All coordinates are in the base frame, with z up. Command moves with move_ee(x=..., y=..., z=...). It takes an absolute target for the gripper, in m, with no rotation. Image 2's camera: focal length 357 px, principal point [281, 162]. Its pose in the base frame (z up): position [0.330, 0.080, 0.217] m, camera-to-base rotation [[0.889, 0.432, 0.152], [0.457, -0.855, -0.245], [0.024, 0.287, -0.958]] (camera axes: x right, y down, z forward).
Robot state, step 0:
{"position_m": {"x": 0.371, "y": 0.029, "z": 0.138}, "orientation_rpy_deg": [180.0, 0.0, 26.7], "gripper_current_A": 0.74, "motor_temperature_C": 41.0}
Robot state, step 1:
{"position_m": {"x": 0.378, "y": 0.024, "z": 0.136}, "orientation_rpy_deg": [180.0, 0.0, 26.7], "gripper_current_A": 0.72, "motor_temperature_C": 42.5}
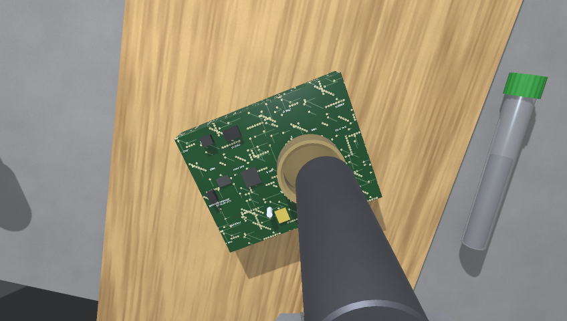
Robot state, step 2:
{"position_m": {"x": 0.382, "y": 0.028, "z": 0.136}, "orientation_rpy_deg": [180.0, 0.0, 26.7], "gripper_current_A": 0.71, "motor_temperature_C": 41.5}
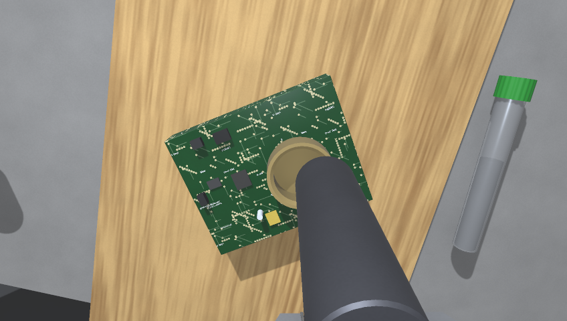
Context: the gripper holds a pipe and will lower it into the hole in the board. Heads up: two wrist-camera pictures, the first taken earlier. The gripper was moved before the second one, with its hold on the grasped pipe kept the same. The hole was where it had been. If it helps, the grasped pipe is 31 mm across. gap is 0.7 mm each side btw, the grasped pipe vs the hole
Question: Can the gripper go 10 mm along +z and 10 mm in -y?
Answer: move_ee(x=0.382, y=0.018, z=0.146)

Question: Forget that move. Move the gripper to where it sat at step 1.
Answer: move_ee(x=0.378, y=0.024, z=0.136)

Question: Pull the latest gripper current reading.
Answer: 0.71 A
